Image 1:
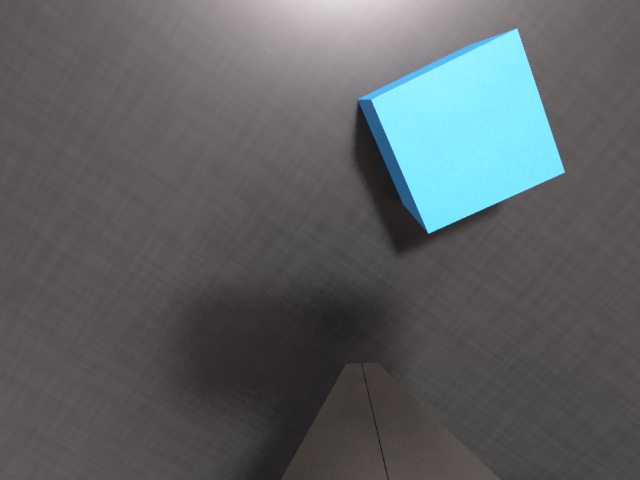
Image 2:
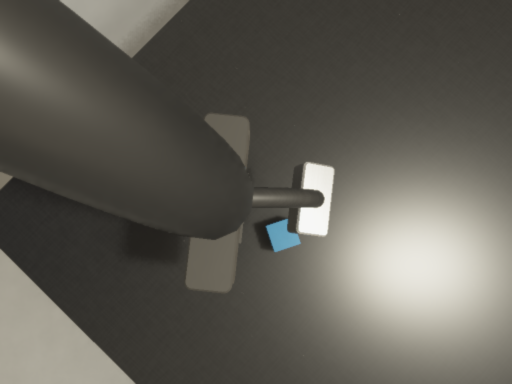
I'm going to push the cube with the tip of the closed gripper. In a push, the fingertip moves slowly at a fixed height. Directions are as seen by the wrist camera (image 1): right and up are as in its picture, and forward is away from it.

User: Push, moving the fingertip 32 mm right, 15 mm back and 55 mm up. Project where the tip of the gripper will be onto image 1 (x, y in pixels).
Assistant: [518, 132]

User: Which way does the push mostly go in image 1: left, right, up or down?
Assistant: up

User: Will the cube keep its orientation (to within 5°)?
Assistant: No

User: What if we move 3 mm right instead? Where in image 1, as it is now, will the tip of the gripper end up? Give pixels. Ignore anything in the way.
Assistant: [372, 373]
